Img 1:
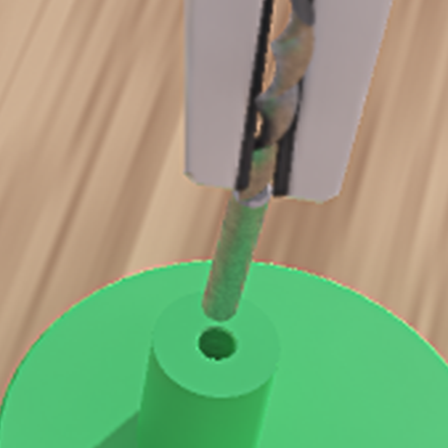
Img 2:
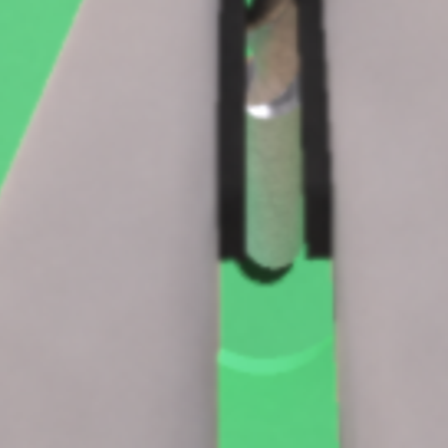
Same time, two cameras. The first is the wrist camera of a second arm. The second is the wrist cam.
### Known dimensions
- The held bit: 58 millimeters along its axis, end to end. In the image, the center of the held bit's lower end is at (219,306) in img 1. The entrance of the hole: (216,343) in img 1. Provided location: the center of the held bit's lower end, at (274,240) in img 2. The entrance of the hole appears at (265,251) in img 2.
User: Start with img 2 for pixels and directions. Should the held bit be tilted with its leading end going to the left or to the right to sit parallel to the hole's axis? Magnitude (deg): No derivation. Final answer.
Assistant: left, 1.1°
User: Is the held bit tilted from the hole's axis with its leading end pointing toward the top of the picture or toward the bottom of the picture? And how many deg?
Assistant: down, 11.4°
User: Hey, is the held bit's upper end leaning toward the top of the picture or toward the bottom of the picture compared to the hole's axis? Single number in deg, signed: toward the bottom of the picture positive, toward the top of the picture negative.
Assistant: -11.4
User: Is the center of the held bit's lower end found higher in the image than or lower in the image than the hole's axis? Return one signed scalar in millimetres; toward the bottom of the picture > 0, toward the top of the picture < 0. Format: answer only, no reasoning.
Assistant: 0.0
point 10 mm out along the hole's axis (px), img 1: (228,285)
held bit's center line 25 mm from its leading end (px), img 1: (250,193)
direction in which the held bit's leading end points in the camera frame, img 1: [-0.11, 0.57, 0.81]
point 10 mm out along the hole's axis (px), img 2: (267,233)
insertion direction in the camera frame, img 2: [-0.01, 0.36, 0.93]
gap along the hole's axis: 6.3 mm
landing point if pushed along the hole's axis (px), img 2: (273,252)
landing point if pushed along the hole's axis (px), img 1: (211,342)
